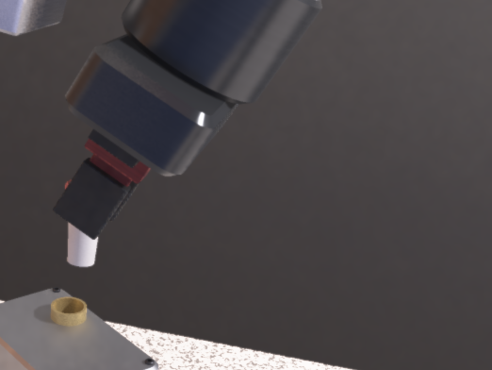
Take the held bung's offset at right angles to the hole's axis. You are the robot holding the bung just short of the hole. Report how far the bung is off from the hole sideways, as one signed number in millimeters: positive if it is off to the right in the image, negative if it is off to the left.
+5.4 mm
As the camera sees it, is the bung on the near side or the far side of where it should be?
the near side
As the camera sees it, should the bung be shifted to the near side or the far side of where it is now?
the far side
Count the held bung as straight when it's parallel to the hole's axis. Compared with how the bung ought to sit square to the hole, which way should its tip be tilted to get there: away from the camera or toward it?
Away from the camera
